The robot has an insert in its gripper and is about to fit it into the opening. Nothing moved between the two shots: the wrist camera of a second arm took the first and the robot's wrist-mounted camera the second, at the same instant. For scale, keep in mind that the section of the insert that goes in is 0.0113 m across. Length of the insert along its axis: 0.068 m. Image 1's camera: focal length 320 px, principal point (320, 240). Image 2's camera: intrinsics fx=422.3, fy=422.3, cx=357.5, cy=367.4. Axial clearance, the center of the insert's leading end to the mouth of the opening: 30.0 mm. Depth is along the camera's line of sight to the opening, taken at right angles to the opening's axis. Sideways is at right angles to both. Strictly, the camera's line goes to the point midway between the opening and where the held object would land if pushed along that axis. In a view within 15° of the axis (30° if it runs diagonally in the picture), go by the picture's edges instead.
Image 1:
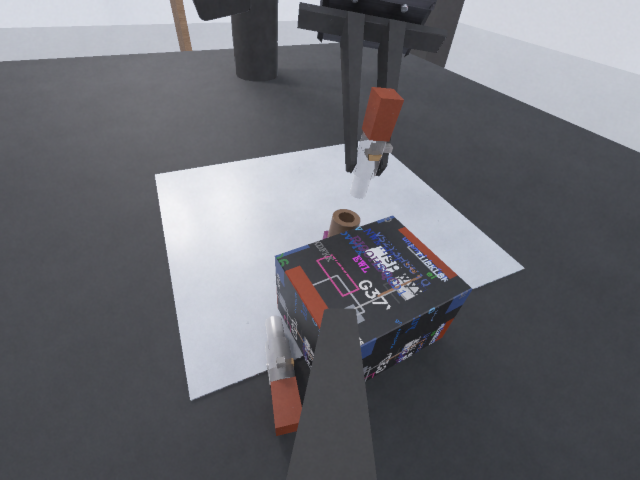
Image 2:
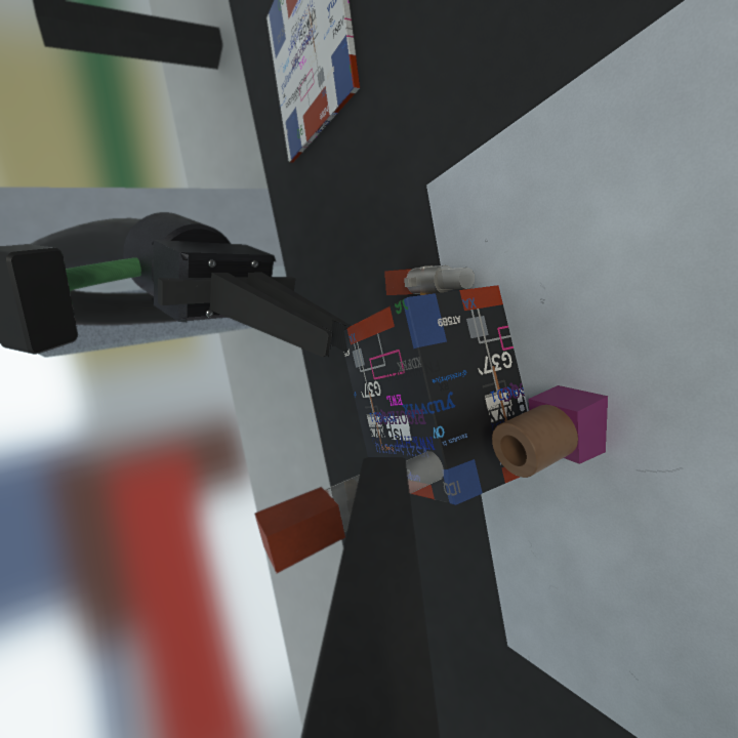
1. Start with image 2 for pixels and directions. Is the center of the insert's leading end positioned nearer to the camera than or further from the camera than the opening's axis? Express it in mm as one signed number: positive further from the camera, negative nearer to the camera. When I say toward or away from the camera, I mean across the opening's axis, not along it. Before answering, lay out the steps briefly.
Image 2: tip at (434, 464), opening at (513, 450)
Image 1: tip at (357, 193), opening at (346, 217)
Let g be the gap along the axis, d the offset away from image 2's camera, and s the offset downward in image 2
s ≈ -8.3 mm
In image 2 it looks 27.9 mm out along the axis: 0.77 g + 0.64 d + 0.02 s = 27.9
In image 1 it looks 17.5 mm out along the axis: 0.8 g - 0.28 d + 0.53 s = 17.5
Solving: g = 30.1 mm, d = 7.7 mm
Answer: 7.7
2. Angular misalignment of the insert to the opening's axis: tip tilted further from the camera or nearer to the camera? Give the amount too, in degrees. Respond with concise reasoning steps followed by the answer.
If it were straight, the insert would be seen about 60° from end-on
It's seen about 61° from end-on
Its back end leans 61 - 60 = 1° further from the camera, so its tip points nearer to the camera
Answer: Nearer, 1°
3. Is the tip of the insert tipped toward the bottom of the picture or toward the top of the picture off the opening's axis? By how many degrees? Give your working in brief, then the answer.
Tip at (434, 464)
50 mm back along its center line: (316, 519)
If it were straight, that would be at (317, 521)
The difference has a component of 2.9 px toward the top of the picture
At about 3.1 px/mm, that's 2.9 / 3.1 = 0.9 mm
Its back end leans asin(0.9 / 50) = 1° that way, so its tip points toward the bottom of the picture
Answer: Down, 1°
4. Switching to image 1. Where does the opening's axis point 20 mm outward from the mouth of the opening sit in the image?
(352, 196)
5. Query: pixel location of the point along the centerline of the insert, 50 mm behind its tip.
(378, 124)
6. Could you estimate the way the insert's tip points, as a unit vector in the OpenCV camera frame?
[-0.16, 0.71, 0.69]
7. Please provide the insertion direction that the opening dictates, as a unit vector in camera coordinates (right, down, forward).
[-0.16, 0.73, 0.67]
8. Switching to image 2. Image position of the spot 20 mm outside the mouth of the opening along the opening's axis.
(475, 470)
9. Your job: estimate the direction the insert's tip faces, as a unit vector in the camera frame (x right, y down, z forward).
[0.87, -0.27, 0.40]
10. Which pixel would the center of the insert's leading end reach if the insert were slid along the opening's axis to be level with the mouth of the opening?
(491, 437)
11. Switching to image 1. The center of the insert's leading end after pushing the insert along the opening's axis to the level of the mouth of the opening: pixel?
(348, 226)
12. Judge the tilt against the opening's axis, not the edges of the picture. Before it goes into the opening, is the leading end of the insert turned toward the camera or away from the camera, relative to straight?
away
